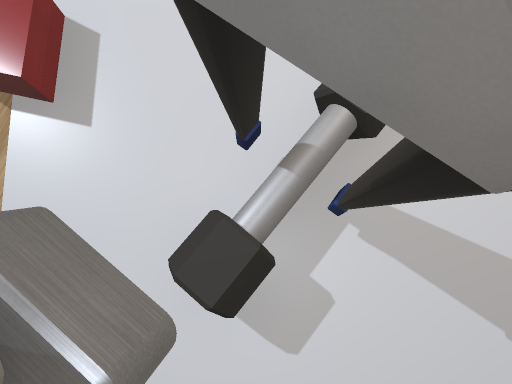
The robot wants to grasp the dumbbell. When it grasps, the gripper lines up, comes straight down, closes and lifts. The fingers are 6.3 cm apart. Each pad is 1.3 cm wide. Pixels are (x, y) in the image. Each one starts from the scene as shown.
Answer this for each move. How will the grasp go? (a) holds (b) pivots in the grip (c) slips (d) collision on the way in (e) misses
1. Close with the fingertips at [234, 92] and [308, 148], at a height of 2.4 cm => d
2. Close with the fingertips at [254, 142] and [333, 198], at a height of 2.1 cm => a
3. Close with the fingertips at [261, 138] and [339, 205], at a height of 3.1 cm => c
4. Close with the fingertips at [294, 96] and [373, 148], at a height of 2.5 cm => c
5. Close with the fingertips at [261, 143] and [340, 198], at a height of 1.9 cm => a
